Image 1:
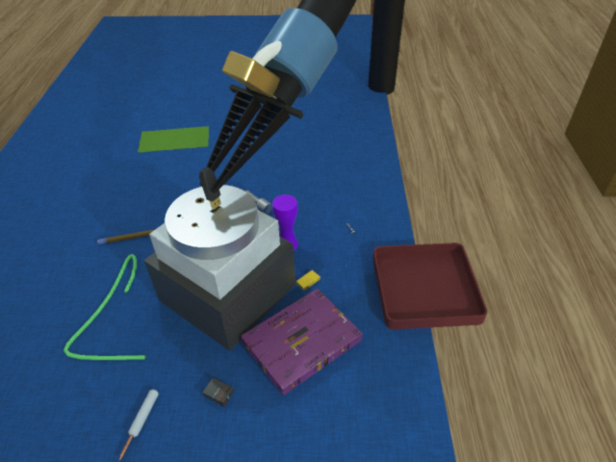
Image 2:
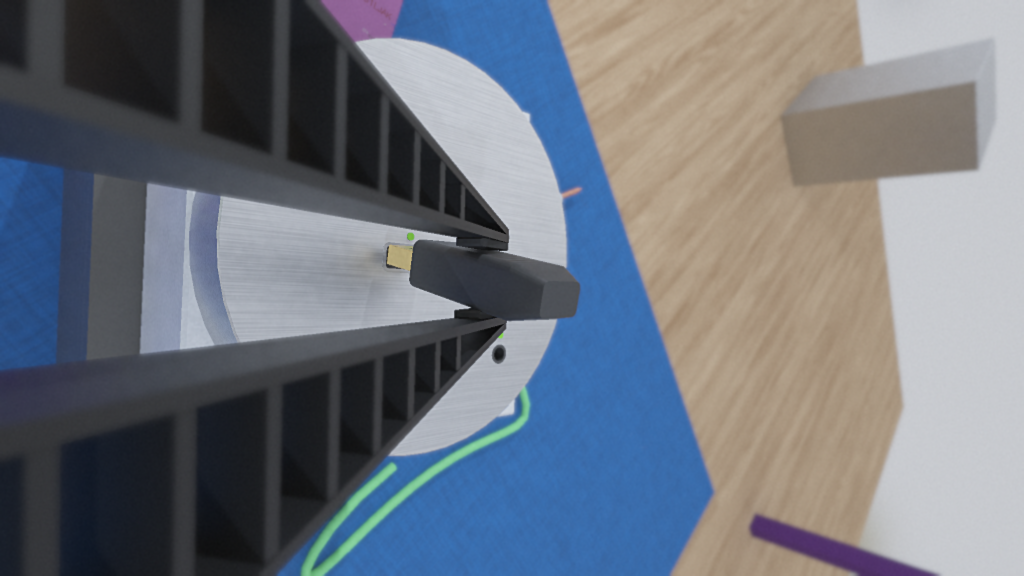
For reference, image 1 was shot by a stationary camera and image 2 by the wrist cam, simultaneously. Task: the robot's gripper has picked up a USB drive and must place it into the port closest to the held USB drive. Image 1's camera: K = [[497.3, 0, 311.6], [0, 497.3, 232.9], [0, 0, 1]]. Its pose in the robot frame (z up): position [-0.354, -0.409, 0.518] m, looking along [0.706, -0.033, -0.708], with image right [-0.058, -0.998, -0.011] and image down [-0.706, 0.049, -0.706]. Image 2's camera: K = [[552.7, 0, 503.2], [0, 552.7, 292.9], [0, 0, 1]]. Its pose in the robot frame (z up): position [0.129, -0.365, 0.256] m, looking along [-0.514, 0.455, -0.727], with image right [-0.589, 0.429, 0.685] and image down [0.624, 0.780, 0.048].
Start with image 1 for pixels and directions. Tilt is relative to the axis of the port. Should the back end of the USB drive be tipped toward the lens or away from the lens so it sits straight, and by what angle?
Toward the lens, 8°

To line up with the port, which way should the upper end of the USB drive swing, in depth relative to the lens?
Toward the lens

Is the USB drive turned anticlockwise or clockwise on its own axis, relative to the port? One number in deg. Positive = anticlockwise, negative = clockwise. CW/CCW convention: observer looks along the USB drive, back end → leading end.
1

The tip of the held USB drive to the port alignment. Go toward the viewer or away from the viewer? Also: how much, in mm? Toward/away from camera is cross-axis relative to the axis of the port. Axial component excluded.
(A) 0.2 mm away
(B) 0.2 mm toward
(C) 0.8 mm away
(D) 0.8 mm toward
D

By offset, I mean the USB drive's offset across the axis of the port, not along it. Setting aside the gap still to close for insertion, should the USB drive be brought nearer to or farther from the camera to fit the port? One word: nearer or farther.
nearer

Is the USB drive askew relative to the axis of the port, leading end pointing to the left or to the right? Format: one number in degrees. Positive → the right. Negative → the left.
6
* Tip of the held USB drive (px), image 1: (216, 206)
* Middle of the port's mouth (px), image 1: (215, 209)
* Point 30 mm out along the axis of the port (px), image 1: (211, 188)
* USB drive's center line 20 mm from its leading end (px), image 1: (211, 191)
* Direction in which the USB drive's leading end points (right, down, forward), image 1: [0.14, 0.77, 0.63]
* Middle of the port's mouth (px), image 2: (409, 258)
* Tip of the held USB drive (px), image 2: (409, 255)
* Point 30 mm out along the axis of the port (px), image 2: (491, 259)
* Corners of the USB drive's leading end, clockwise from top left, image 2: (388, 244), (431, 247), (429, 265), (386, 263)
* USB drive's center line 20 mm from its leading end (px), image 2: (461, 270)
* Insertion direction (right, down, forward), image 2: [-0.68, -0.05, 0.73]
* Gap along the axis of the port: 3.4 mm
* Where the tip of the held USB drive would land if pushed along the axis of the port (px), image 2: (401, 255)
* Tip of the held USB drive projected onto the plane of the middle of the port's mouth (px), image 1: (217, 208)

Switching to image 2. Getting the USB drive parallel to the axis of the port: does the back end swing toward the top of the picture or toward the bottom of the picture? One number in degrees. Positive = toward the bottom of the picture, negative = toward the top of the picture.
-9

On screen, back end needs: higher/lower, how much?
Higher, 9°
